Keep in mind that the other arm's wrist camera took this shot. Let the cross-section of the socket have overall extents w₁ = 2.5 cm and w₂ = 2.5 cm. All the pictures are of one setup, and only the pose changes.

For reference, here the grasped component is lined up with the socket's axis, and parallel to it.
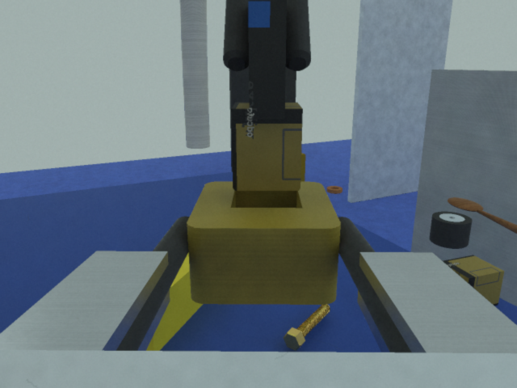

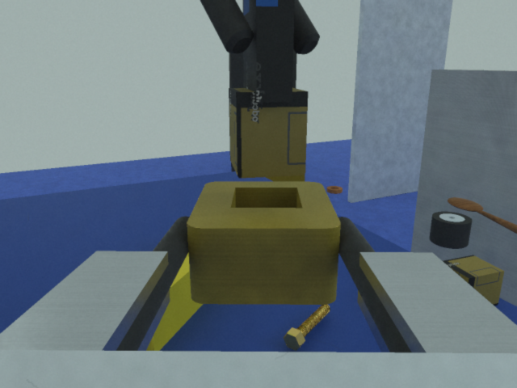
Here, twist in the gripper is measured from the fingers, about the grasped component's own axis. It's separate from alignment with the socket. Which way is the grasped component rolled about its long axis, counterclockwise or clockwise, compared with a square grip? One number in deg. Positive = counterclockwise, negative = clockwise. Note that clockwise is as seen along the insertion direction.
-31
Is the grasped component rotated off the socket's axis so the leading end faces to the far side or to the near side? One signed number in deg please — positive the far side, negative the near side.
0
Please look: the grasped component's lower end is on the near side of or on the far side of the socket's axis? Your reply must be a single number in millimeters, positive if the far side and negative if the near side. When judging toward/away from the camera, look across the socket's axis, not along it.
-2
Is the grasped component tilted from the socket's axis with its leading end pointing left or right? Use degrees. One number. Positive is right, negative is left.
0
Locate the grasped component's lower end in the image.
[265, 169]
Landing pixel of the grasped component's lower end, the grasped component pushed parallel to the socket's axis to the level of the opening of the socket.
[265, 198]
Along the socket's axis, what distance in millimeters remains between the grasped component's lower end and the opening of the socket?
11 mm

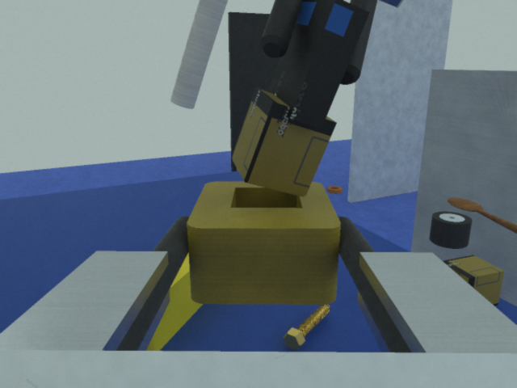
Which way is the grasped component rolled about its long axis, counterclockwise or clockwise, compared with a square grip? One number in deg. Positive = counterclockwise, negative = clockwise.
16
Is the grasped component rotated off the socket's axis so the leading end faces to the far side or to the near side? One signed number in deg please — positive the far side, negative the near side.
2
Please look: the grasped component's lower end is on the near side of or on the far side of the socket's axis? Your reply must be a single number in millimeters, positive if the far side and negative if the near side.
-3
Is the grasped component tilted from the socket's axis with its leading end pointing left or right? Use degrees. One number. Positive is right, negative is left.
-20
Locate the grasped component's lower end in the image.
[266, 177]
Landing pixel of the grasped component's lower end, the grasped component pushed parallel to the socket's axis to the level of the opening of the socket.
[266, 199]
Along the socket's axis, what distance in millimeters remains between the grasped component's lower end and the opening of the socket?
8 mm

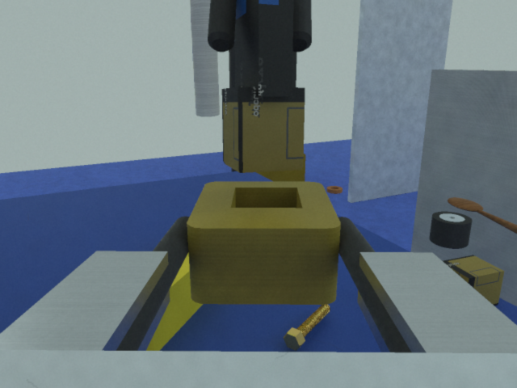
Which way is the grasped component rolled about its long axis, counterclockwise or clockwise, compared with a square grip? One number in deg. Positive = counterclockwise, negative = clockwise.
20
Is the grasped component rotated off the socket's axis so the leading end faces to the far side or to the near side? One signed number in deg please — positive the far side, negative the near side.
-5
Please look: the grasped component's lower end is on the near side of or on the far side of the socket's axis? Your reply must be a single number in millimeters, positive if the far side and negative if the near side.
0
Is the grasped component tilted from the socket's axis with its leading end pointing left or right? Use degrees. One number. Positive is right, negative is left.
0
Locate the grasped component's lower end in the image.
[261, 166]
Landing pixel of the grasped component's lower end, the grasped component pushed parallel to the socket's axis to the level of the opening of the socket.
[261, 196]
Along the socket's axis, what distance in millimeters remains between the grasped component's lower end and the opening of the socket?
12 mm

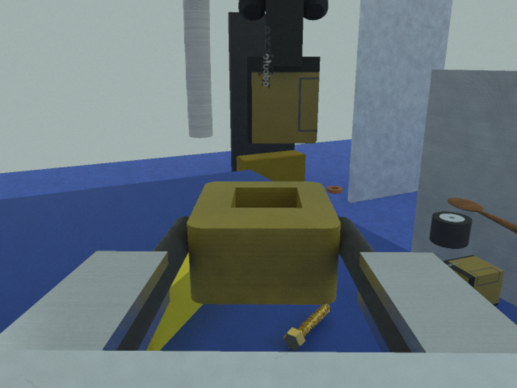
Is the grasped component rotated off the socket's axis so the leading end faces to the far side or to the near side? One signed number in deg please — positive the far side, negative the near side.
0
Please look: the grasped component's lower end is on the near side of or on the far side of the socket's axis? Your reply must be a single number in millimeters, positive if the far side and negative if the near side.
2
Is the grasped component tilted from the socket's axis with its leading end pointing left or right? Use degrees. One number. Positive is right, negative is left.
0
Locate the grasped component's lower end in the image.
[280, 138]
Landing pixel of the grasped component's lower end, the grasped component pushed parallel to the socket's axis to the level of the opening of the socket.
[280, 195]
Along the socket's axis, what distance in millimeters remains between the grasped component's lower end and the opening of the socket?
22 mm
